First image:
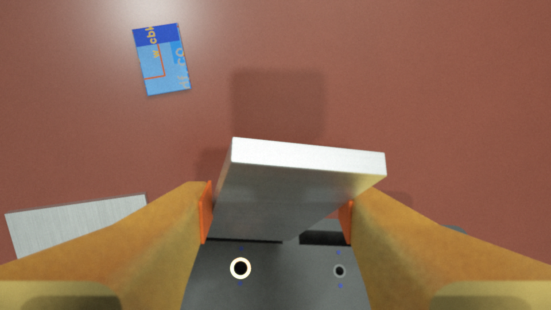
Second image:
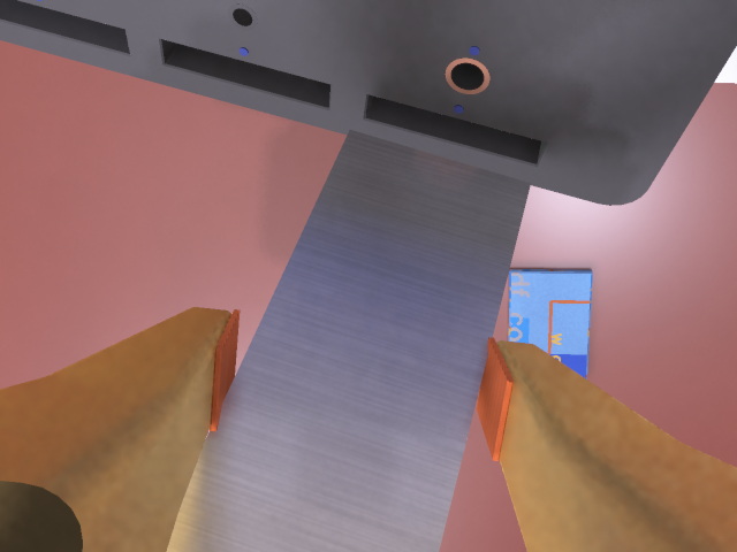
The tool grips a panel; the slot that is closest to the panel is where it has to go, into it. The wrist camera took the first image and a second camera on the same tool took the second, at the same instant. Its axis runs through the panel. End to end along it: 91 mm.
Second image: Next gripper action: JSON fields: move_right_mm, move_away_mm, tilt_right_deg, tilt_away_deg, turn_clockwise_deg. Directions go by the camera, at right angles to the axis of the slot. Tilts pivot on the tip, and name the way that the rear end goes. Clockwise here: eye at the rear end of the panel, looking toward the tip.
{"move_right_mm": 1.1, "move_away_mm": 1.6, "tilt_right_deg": 2, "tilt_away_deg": 1, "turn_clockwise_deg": 0}
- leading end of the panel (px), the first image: [247, 232]
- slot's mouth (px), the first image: [241, 234]
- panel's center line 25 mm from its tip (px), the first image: [258, 219]
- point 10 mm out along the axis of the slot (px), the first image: [244, 229]
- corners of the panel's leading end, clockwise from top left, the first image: [204, 222], [289, 227], [289, 241], [203, 237]
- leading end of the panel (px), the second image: [436, 165]
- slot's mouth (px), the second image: [452, 131]
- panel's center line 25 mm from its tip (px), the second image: [404, 258]
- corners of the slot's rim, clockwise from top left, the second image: [367, 95], [545, 143], [536, 165], [364, 119]
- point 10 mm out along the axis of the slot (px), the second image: [442, 163]
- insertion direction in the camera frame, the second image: [0.27, -0.78, 0.56]
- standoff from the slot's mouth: 12 mm
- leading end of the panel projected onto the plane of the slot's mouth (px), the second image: [449, 124]
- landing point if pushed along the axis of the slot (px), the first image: [243, 237]
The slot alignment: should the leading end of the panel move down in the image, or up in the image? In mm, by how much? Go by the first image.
2 mm up
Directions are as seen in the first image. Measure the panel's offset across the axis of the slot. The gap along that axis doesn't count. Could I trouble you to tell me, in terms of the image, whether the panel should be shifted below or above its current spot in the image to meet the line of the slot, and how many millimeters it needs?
Above, 2 mm
